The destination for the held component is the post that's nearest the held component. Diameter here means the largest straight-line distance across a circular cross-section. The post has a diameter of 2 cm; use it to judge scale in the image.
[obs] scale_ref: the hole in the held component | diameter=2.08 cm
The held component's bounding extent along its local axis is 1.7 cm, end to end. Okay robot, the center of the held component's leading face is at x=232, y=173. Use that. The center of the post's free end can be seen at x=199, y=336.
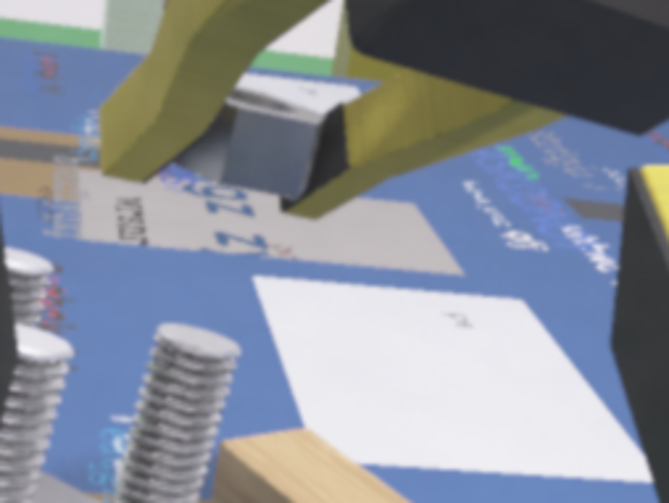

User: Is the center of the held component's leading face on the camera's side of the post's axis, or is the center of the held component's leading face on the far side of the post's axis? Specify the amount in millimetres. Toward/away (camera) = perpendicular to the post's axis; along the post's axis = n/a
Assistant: Hard to tell from this view: probably between 4.0 mm to the camera's side and 9.0 mm to the far side. I'd look again from closer, or from another side.
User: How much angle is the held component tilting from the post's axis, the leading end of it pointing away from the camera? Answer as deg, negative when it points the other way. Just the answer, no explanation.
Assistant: 4
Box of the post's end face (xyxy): [160, 323, 238, 350]
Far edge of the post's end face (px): x=201, y=329
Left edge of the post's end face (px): x=160, y=326
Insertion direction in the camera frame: [-0.28, 0.94, 0.18]
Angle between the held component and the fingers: 50°
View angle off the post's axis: 78°
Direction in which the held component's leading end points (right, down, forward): [-0.27, 0.93, 0.25]
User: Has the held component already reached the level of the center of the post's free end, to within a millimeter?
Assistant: No
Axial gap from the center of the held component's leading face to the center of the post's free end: 36.9 mm
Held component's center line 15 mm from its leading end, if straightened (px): x=250, y=107
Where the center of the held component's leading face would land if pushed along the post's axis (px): x=189, y=330
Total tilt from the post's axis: 5°
